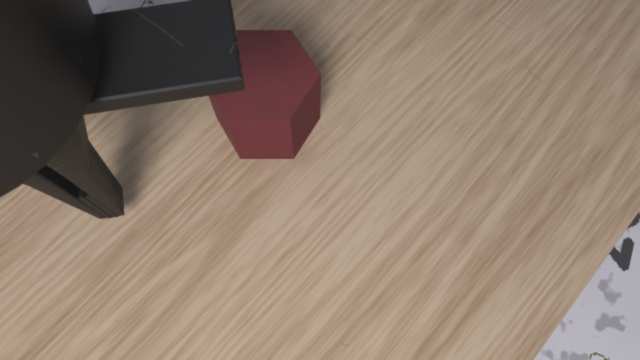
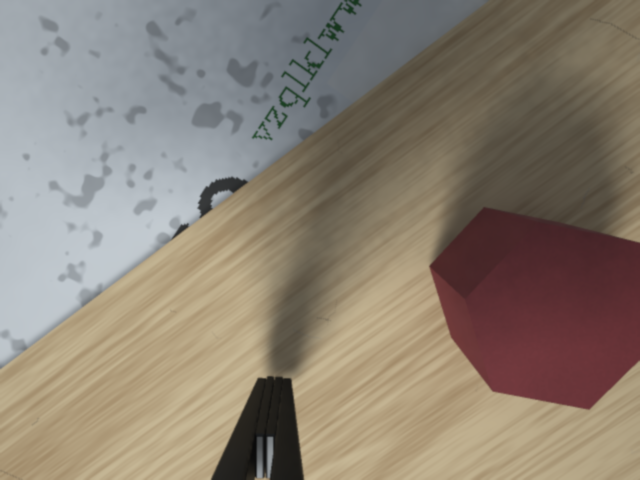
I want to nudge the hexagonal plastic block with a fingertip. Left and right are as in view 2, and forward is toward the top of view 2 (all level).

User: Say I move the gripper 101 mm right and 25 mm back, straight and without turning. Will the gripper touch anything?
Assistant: No

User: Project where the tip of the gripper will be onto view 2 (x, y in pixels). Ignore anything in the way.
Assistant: (620, 472)

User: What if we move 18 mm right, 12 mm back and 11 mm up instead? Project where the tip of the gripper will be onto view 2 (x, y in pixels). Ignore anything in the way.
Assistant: (338, 454)

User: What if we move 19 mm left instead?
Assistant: (207, 394)
